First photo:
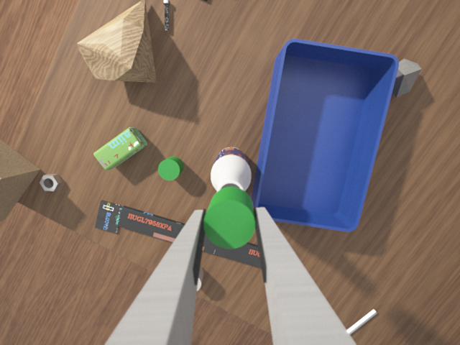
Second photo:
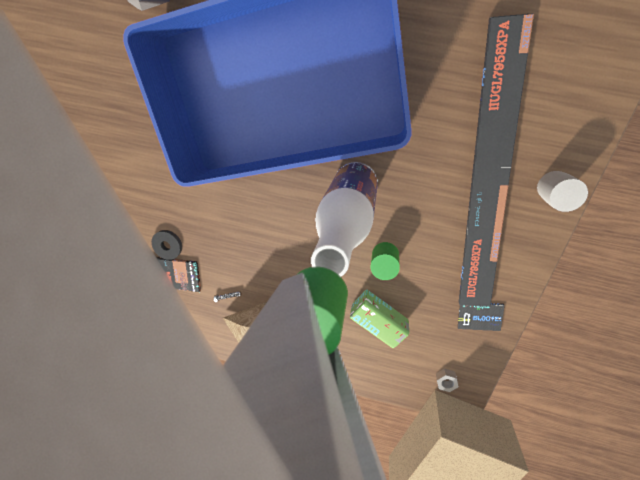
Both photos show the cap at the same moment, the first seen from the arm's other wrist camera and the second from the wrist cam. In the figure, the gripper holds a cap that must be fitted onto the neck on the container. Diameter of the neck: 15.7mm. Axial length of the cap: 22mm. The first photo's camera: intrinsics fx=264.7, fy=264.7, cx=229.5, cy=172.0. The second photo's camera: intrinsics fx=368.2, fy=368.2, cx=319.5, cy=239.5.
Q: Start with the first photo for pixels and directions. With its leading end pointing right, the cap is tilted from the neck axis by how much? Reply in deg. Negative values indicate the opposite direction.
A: 2
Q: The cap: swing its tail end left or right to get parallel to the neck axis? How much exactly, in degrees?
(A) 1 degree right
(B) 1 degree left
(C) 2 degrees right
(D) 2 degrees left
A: C
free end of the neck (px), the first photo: x=230, y=194
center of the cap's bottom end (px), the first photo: x=231, y=207
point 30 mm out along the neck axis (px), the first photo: x=230, y=211
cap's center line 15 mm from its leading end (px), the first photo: x=230, y=218
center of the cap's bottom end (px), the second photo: x=319, y=291
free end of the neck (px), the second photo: x=329, y=262
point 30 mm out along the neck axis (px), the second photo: x=316, y=302
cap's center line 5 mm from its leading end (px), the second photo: x=317, y=299
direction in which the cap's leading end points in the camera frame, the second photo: [0.16, -0.43, 0.89]
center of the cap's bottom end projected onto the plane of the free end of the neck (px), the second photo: x=329, y=261
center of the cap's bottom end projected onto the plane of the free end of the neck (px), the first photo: x=231, y=194
